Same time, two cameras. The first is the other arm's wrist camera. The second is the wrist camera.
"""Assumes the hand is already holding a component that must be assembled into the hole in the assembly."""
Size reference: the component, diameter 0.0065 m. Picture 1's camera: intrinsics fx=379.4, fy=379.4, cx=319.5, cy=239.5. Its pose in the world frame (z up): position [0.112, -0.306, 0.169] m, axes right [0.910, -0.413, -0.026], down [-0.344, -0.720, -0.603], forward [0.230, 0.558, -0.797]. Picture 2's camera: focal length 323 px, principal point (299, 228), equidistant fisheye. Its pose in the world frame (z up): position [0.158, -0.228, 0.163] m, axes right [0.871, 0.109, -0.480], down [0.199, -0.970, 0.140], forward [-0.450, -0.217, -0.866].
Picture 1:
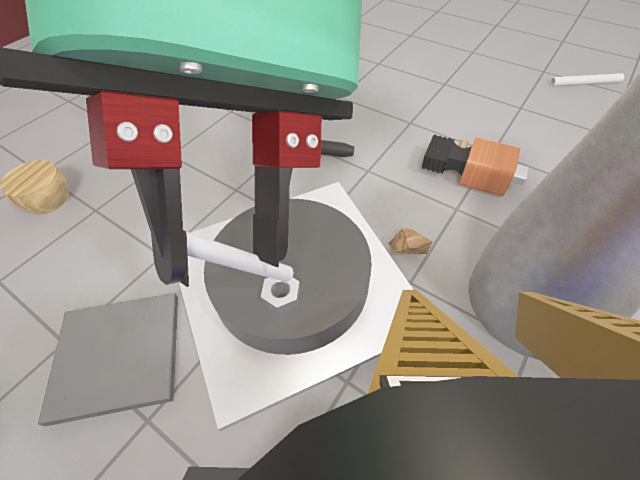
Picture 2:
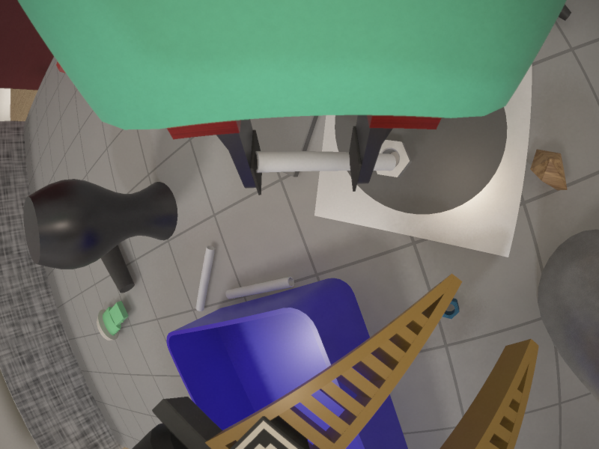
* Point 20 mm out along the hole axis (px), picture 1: (274, 263)
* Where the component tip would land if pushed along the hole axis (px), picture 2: (396, 163)
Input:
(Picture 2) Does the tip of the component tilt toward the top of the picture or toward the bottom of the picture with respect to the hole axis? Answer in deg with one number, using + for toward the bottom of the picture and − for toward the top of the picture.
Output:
-2
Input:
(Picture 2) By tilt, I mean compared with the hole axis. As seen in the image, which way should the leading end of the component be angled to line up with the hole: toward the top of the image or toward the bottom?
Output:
bottom
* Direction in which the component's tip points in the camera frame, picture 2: [0.89, -0.10, 0.45]
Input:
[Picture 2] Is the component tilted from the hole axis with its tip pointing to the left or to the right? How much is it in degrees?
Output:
Right, 34 deg
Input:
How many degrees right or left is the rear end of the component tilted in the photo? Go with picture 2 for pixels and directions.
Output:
34° left.
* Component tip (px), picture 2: (390, 162)
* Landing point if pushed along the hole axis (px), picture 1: (289, 289)
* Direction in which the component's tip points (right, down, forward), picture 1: [0.48, 0.24, 0.84]
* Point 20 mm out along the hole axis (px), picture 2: (377, 154)
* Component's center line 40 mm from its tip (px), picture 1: (214, 252)
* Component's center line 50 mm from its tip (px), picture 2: (267, 161)
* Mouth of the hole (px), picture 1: (280, 289)
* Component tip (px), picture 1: (286, 273)
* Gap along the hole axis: 12.8 mm
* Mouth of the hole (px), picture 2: (389, 158)
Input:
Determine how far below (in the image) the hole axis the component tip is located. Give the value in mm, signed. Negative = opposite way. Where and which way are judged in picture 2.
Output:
2.4
